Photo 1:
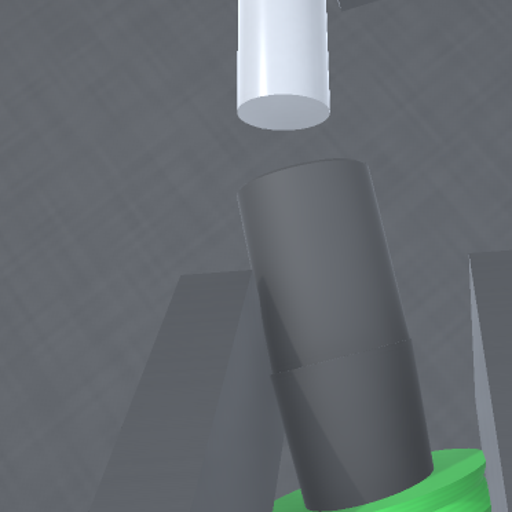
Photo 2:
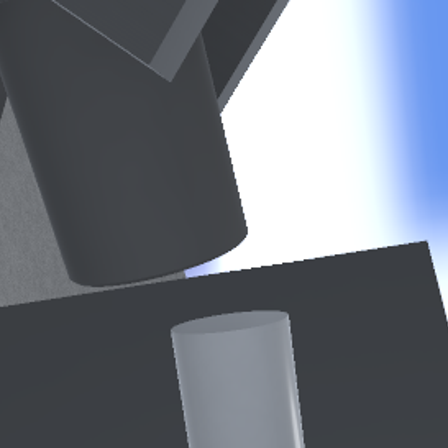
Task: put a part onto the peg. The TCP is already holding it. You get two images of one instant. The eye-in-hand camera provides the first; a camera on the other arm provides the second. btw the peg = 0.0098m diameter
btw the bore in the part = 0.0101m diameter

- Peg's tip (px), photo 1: (284, 113)
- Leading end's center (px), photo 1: (303, 179)
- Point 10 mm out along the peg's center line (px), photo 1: (285, 203)
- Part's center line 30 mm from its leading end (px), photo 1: (365, 462)
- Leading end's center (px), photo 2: (160, 255)
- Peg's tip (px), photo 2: (229, 321)
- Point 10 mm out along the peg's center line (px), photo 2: (212, 197)
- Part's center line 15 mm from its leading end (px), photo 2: (102, 56)
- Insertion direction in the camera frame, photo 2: [0.12, 0.96, 0.26]
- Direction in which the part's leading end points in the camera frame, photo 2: [0.21, 0.88, 0.42]
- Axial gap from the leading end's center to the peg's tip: 6.1 mm
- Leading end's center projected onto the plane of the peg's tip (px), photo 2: (171, 330)
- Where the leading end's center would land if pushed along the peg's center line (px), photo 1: (302, 128)

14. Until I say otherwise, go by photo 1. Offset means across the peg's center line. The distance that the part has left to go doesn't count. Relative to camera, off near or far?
Far

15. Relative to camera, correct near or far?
Near

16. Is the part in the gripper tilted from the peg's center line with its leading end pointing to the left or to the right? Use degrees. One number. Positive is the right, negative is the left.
-11

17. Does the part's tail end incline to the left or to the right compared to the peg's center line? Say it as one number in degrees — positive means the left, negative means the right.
-11

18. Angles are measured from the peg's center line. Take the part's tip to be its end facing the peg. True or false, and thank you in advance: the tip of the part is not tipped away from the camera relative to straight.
True

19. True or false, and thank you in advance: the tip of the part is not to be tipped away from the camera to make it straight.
False

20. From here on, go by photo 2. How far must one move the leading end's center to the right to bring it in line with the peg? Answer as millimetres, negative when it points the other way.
4.8

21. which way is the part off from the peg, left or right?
left
